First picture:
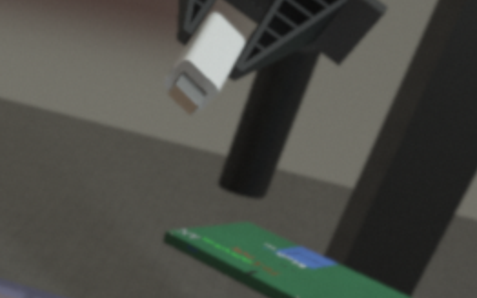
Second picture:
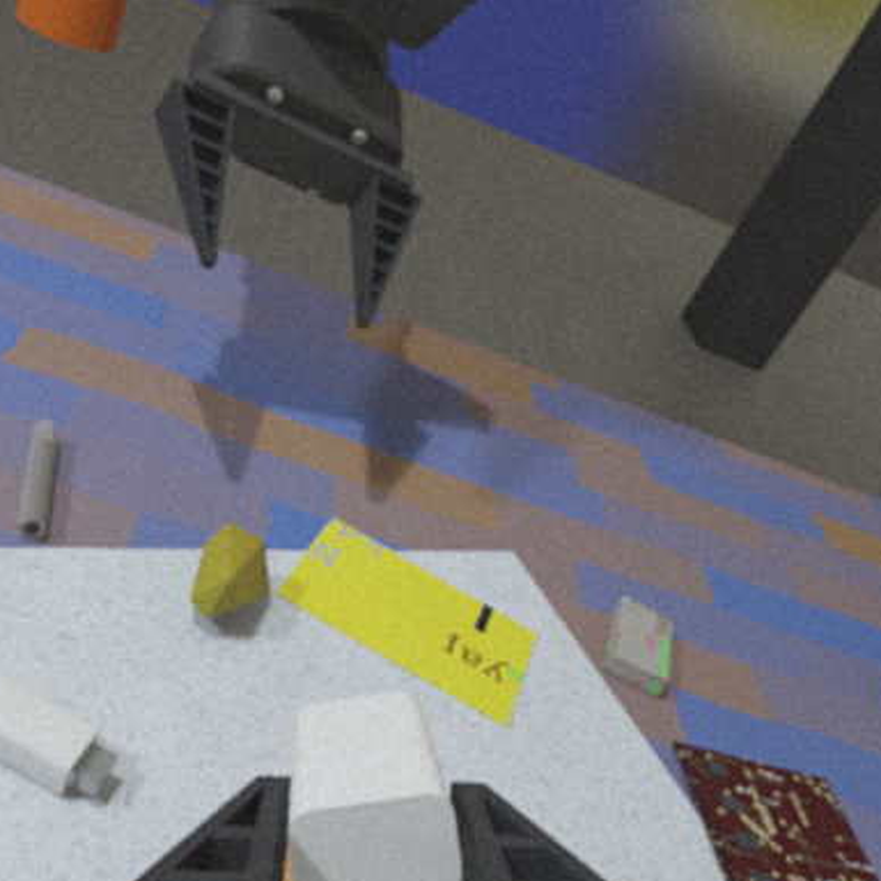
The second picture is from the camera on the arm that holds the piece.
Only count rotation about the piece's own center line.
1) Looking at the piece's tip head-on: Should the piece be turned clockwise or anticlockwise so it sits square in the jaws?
anticlockwise
